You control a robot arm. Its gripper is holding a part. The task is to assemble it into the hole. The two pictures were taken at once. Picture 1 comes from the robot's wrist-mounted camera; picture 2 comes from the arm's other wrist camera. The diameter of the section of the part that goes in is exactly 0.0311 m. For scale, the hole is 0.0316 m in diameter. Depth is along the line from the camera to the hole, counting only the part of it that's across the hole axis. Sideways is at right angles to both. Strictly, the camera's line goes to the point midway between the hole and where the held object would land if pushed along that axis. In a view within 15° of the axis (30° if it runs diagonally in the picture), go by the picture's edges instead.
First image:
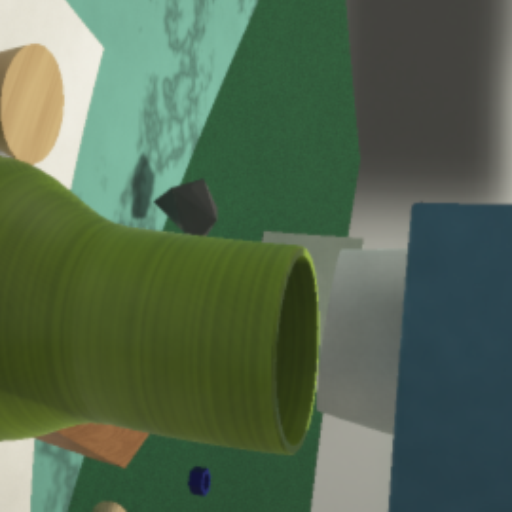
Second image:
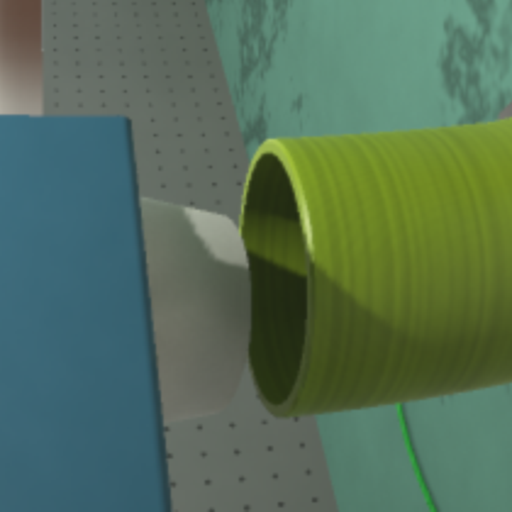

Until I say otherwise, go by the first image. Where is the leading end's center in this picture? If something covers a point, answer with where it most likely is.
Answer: (330, 330)
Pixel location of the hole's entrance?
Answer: (299, 350)
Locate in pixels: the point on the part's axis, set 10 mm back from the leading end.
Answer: (395, 340)
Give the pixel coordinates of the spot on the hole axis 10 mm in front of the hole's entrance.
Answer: (362, 355)
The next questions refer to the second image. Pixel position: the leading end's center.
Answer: (214, 314)
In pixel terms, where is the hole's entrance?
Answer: (269, 278)
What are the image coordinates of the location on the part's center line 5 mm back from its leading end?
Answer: (175, 313)
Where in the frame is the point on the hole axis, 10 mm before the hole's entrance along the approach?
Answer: (187, 283)
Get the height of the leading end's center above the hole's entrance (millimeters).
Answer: 5.7 mm
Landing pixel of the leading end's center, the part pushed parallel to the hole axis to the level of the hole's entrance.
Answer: (259, 311)
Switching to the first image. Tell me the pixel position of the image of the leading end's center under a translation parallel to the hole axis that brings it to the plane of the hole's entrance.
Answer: (293, 327)
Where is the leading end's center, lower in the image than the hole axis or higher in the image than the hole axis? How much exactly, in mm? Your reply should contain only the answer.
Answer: higher, 3.7 mm
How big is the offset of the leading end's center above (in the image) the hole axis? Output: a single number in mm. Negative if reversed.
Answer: 3.7
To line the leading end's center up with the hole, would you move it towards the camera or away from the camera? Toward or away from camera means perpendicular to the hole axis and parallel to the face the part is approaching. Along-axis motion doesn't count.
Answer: away
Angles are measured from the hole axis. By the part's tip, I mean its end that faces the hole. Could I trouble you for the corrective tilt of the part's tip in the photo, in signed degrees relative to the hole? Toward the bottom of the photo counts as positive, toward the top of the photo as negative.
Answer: +6°
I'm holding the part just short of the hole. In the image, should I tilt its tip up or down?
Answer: Down
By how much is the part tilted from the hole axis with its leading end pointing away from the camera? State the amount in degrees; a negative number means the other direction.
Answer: -6
